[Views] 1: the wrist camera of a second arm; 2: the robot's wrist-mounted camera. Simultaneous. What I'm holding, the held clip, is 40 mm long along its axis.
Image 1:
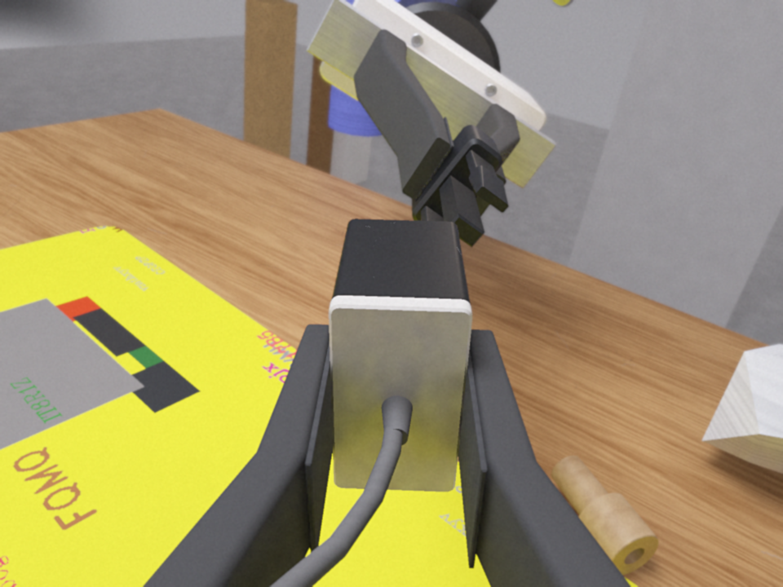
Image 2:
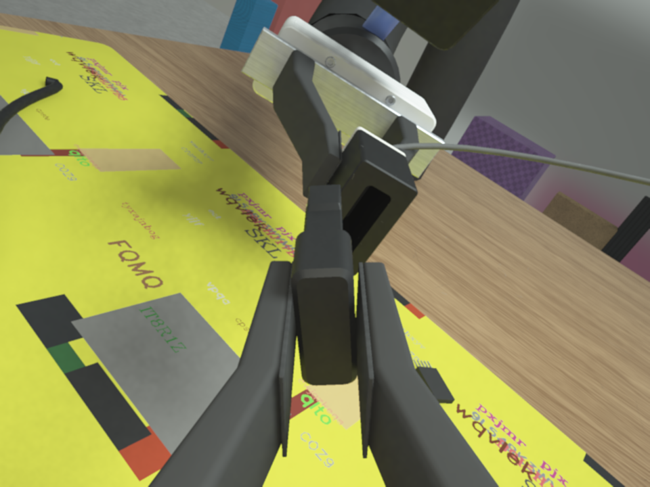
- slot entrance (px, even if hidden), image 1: (399, 303)
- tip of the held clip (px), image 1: (465, 231)
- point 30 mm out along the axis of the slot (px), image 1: (401, 235)
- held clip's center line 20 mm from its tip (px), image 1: (457, 197)
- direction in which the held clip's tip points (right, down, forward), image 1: [-0.02, 0.48, -0.87]
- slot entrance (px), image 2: (358, 222)
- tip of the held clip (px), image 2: (327, 223)
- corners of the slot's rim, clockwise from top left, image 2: (368, 183), (393, 197), (348, 257), (324, 245)
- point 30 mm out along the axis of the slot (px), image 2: (364, 282)
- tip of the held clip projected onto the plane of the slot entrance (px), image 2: (327, 185)
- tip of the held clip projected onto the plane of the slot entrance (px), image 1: (474, 282)
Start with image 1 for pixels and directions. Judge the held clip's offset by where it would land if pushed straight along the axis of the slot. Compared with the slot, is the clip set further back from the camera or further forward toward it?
Further forward
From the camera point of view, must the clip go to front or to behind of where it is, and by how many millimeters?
To behind, 3.3 mm
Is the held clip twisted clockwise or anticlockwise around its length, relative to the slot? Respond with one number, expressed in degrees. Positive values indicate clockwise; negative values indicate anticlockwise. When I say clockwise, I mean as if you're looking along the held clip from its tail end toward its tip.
-35
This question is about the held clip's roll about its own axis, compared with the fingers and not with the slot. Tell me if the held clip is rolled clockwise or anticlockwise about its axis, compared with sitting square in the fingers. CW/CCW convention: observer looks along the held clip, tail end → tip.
anticlockwise
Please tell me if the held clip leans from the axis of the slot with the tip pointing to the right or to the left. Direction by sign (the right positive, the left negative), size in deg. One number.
1
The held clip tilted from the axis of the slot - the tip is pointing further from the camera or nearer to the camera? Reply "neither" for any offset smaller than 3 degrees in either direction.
neither
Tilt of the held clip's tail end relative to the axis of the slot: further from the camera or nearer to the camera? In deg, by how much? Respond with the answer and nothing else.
0 degrees
